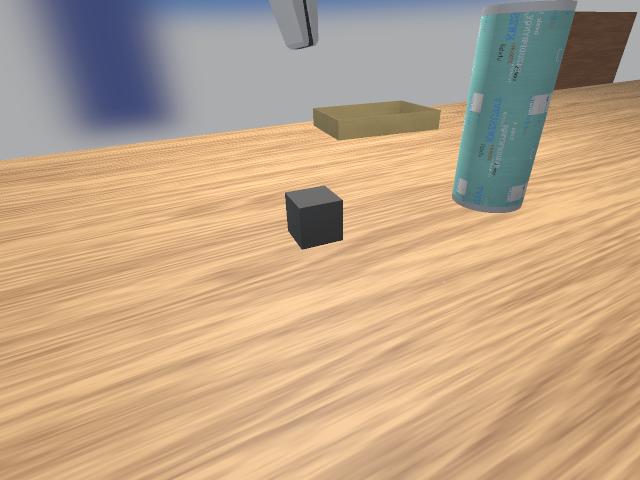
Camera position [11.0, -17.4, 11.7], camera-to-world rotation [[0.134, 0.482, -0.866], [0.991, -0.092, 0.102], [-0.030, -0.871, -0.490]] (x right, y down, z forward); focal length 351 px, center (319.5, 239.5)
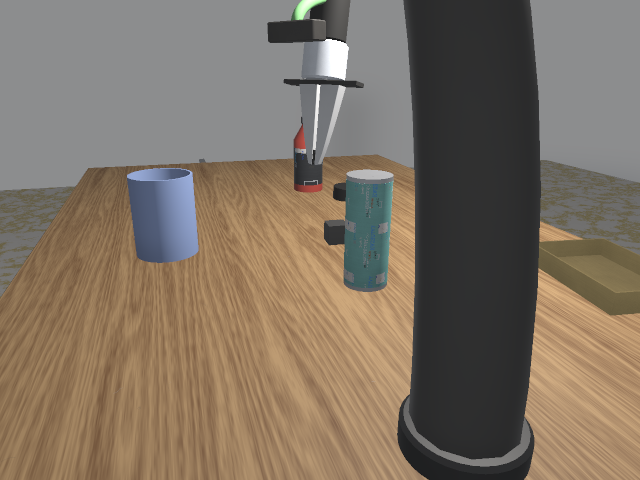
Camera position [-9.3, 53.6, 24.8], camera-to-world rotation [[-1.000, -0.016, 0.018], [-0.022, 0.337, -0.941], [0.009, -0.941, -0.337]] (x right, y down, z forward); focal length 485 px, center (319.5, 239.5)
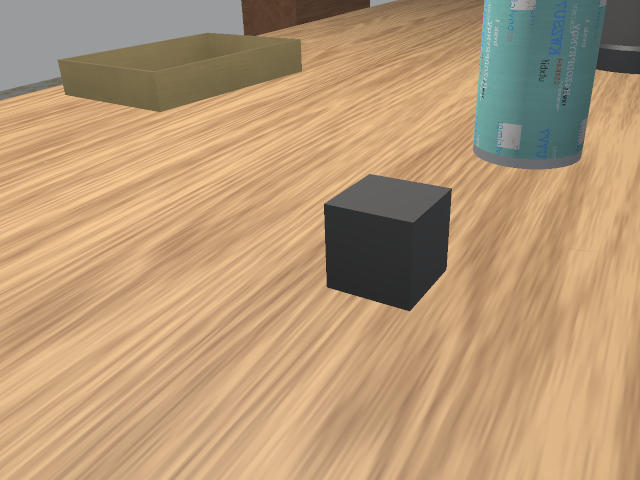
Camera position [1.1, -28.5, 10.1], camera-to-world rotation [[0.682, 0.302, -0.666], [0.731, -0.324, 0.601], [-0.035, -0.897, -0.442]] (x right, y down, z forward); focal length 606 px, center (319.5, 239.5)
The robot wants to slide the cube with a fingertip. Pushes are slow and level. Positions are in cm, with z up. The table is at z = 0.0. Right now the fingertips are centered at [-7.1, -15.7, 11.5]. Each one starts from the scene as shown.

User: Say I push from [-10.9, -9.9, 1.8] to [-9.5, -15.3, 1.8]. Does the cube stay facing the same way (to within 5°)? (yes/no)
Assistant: no

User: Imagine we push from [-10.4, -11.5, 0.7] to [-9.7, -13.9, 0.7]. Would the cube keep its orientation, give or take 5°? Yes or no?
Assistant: No

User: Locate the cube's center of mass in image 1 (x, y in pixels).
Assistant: [313, 216]

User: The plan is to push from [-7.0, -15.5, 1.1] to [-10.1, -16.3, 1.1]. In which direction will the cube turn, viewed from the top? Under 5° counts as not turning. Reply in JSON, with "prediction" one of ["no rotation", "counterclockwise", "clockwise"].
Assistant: {"prediction": "clockwise"}
